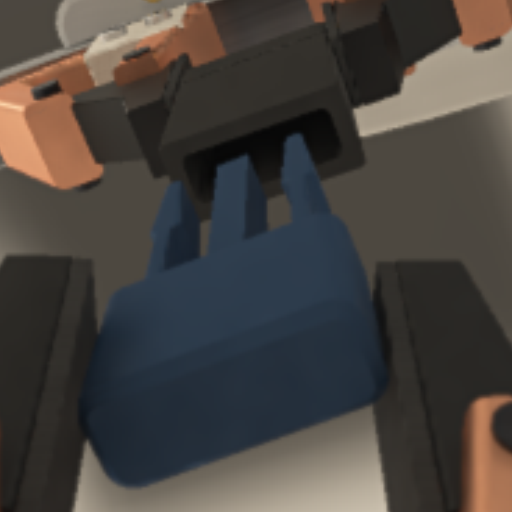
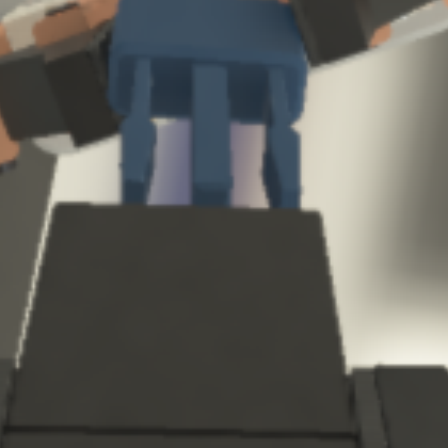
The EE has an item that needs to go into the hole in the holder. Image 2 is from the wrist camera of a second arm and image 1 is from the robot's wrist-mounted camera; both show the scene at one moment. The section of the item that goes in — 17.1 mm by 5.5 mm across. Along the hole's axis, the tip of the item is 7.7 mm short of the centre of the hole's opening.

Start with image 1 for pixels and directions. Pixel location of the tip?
(242, 182)
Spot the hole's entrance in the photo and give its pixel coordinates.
(262, 156)
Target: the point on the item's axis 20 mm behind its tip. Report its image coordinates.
(239, 253)
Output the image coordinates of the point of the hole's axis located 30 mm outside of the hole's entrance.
(258, 259)
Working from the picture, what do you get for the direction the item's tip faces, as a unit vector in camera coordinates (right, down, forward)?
[-0.01, -0.33, 0.94]
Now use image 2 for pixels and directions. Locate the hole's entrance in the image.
(186, 260)
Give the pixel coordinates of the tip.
(211, 213)
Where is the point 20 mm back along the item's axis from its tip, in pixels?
(208, 119)
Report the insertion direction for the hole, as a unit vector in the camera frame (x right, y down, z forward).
[0.03, 0.52, -0.85]
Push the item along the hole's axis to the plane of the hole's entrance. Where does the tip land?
(211, 257)
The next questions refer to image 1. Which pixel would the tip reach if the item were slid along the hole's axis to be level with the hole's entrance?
(244, 160)
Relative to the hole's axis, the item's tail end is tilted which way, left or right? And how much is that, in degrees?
1 deg right
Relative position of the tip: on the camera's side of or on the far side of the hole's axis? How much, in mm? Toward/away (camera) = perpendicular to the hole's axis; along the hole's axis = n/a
1 mm to the far side
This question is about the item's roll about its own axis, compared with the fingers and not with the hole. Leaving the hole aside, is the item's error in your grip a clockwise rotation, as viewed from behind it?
No
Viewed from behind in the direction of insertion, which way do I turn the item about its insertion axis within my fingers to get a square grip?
Clockwise
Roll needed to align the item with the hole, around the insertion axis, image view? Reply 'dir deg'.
cw 2
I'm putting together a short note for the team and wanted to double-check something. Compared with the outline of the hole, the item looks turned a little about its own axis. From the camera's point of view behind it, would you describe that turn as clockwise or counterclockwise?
Counterclockwise
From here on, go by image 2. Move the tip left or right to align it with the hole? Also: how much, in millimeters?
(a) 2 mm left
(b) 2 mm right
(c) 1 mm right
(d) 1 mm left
a
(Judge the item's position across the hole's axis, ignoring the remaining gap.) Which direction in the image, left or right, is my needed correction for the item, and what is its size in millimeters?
Left, 2 mm
